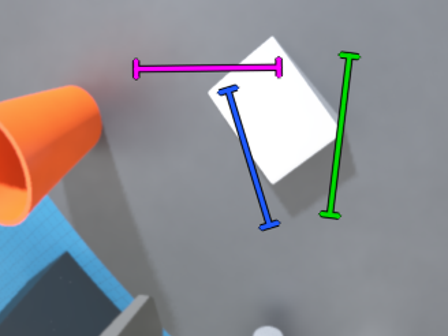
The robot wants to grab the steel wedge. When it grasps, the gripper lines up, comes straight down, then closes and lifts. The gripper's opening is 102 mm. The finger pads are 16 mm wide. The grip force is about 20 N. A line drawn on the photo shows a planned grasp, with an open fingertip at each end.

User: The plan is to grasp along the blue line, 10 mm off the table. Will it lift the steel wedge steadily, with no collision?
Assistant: No
